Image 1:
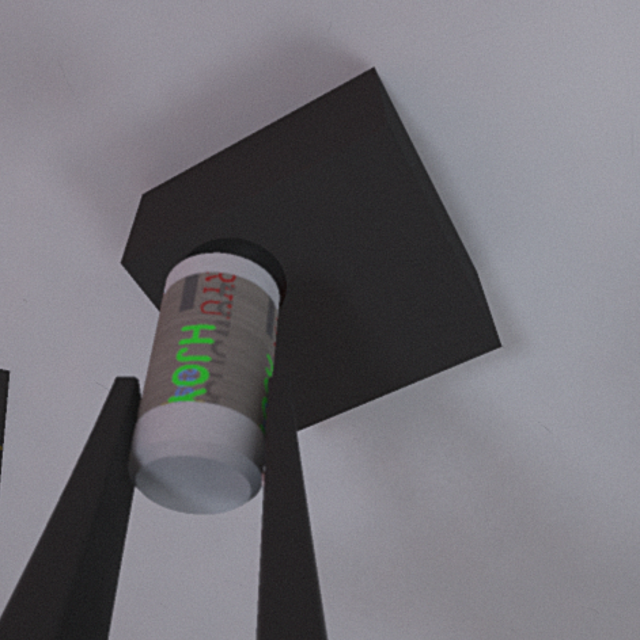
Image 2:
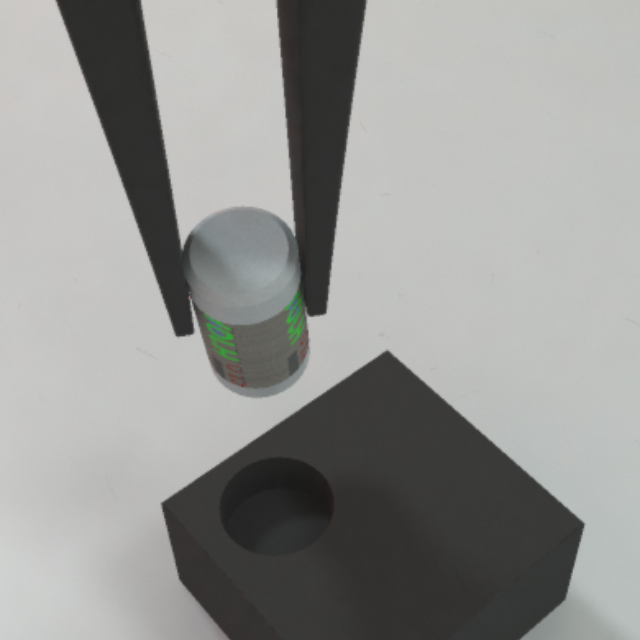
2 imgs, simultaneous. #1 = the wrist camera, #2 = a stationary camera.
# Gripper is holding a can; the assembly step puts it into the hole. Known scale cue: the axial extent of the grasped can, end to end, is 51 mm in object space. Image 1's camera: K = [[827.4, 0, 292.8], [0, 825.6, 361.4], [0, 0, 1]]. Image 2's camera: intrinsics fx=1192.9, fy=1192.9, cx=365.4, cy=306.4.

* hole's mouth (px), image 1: (231, 286)
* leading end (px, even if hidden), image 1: (223, 288)
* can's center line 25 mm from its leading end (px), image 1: (210, 376)
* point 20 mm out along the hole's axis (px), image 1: (227, 328)
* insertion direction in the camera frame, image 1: [0.00, -0.61, 0.79]
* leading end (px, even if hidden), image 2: (260, 355)
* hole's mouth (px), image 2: (276, 505)
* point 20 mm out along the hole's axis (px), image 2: (272, 461)
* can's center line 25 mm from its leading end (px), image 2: (250, 307)
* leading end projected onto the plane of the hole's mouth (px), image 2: (269, 436)
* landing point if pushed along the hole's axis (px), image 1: (232, 213)
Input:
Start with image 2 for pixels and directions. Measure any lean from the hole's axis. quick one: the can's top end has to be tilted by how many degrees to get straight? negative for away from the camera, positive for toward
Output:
-13°
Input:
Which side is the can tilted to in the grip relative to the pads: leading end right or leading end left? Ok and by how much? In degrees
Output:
3 deg right
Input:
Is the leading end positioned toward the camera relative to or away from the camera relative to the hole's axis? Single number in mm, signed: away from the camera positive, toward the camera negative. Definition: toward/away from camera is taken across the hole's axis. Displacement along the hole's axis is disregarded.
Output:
22
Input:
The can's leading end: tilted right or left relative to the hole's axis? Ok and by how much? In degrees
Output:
2 deg right
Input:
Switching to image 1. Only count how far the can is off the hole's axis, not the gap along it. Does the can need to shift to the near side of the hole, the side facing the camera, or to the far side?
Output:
far
